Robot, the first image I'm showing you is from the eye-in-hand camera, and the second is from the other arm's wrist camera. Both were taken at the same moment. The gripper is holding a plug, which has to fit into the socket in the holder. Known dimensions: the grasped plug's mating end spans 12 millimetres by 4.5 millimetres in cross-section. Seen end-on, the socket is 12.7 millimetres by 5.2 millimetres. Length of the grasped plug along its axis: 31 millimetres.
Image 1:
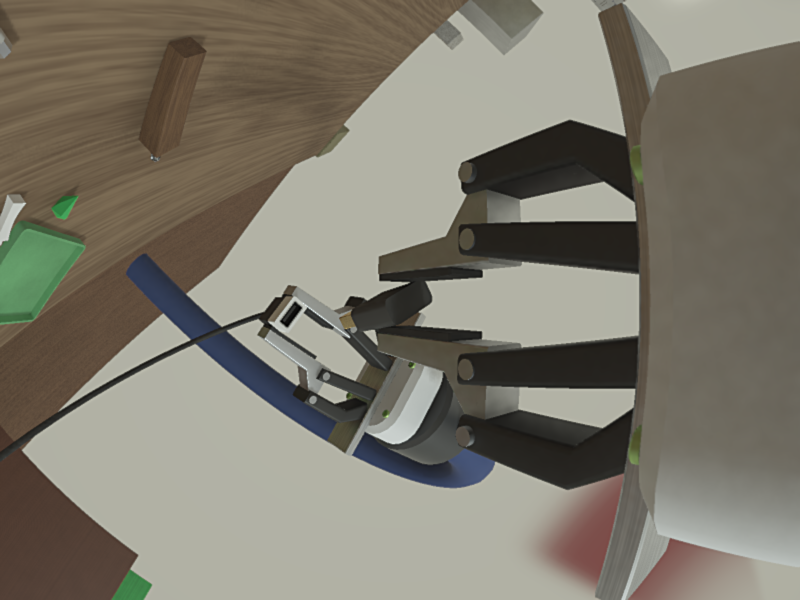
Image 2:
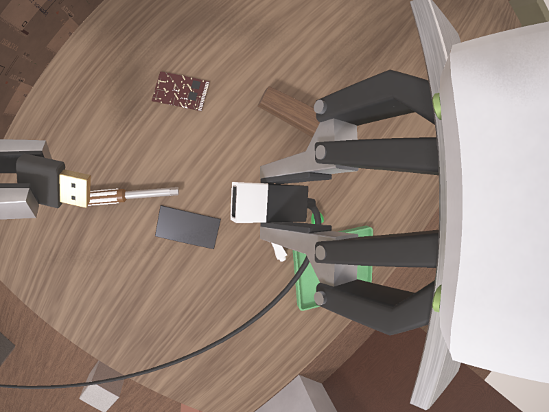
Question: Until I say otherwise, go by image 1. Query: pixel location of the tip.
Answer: (354, 316)
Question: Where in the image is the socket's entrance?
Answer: (291, 314)
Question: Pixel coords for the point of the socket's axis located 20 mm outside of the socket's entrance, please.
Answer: (305, 315)
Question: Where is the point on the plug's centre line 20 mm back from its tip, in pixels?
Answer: (387, 307)
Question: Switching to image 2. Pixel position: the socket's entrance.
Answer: (234, 201)
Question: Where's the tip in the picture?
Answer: (88, 191)
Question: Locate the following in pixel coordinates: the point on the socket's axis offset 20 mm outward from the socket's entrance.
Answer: (186, 201)
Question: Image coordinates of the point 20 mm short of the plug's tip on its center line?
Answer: (44, 181)
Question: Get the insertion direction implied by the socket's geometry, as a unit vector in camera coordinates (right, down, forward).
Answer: [0.91, 0.01, 0.42]
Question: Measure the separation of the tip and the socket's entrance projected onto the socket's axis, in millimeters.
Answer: 58.9
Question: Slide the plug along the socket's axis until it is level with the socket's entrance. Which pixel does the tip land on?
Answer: (236, 194)
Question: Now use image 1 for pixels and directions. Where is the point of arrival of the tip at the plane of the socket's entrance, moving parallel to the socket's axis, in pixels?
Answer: (298, 312)
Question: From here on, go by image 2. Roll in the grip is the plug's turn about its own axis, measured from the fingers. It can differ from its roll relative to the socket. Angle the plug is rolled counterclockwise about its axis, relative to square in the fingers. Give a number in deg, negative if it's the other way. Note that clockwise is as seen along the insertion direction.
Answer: 25
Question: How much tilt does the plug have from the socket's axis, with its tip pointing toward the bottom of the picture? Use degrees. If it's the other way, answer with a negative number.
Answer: 10
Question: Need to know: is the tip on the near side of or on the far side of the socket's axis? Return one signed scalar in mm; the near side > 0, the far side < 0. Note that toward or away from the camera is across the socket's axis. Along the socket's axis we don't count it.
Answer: 2.4
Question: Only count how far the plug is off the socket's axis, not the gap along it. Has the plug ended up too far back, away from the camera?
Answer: No
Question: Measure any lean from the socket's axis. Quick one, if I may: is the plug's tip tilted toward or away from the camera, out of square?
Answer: Toward
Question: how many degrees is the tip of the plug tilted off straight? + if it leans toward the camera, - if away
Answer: +2°
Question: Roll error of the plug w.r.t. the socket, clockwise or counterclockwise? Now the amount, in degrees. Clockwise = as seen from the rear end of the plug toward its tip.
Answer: 26 degrees clockwise
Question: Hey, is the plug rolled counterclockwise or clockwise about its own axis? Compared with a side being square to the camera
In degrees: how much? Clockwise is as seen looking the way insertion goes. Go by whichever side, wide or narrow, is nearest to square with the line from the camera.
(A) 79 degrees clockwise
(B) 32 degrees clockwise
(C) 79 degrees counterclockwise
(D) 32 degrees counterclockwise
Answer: B
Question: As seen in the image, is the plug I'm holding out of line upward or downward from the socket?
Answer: upward
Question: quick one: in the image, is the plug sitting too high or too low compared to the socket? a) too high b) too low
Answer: a
